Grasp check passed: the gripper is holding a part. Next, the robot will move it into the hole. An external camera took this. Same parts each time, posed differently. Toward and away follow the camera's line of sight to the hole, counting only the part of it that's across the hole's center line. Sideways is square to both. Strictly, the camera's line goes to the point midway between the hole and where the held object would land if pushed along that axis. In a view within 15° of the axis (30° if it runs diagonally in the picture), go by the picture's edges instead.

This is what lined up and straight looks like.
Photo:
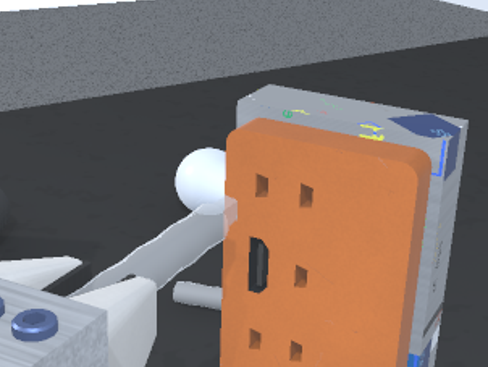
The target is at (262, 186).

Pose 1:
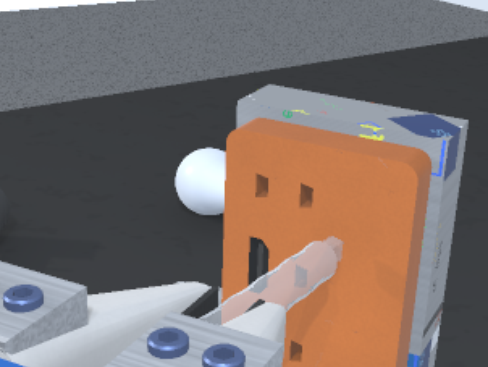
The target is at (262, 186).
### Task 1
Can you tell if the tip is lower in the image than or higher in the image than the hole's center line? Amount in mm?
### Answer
lower, 21.8 mm

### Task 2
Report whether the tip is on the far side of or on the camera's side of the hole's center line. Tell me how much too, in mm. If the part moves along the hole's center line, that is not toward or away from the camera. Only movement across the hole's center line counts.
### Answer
camera's side, 6.5 mm

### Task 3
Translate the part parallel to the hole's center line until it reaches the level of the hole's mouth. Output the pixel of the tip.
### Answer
(341, 243)

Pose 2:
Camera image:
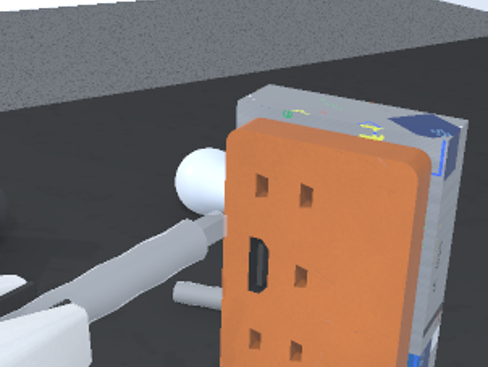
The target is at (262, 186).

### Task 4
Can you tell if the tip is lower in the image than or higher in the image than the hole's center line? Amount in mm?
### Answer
lower, 1.3 mm

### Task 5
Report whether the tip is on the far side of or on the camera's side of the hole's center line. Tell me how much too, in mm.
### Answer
camera's side, 1.4 mm

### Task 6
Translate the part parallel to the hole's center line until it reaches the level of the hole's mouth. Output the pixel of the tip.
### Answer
(269, 188)

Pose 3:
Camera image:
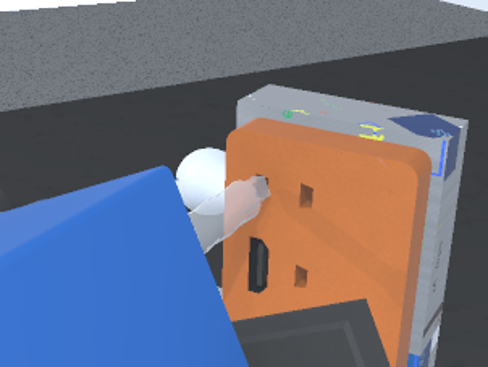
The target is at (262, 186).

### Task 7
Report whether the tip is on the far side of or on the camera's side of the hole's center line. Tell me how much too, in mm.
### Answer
camera's side, 1.2 mm

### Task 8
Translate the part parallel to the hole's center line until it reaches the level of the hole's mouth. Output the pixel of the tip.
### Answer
(265, 184)

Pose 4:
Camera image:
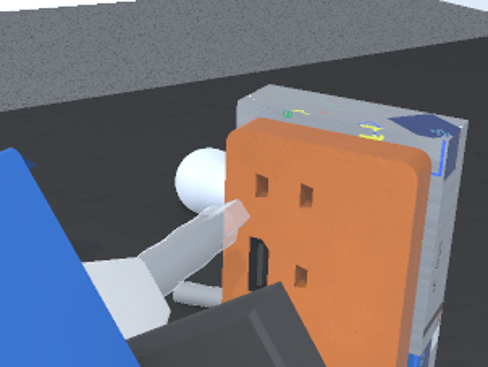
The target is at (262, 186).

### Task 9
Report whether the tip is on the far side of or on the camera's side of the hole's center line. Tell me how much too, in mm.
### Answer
camera's side, 3.5 mm

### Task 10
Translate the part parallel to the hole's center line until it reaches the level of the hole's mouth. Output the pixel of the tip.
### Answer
(276, 184)

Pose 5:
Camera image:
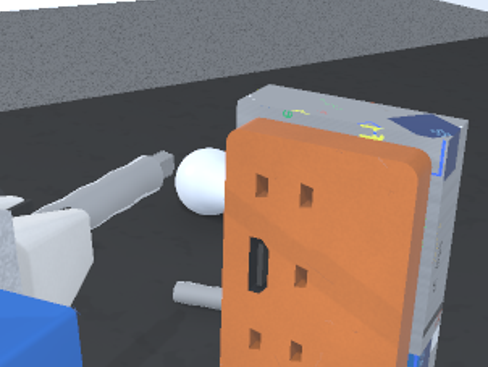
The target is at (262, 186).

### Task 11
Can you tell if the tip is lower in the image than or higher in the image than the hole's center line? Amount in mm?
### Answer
higher, 16.4 mm

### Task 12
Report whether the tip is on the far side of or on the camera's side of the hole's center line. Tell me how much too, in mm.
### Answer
far side, 17.1 mm

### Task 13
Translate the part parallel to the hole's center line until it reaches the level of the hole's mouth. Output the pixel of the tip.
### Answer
(174, 159)

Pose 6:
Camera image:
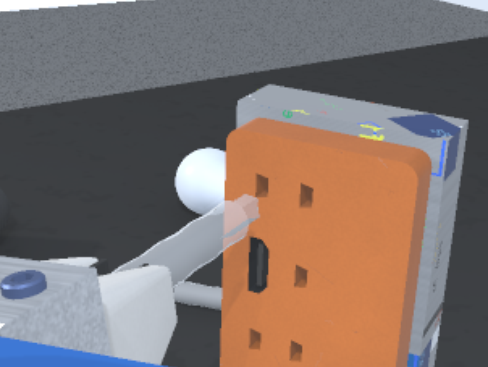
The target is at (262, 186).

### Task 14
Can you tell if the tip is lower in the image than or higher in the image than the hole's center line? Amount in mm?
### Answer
lower, 2.4 mm

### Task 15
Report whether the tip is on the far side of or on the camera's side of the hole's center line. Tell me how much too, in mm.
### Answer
camera's side, 2.8 mm

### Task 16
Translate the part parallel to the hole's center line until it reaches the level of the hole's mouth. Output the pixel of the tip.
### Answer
(276, 188)

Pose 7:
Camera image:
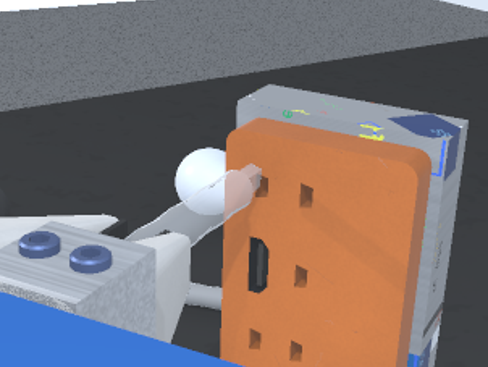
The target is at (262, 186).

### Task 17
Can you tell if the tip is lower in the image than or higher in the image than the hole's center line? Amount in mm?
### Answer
higher, 2.8 mm

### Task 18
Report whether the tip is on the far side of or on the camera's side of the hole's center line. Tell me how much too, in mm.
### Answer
camera's side, 2.6 mm

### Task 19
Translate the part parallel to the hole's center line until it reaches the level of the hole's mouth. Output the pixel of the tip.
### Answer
(262, 171)
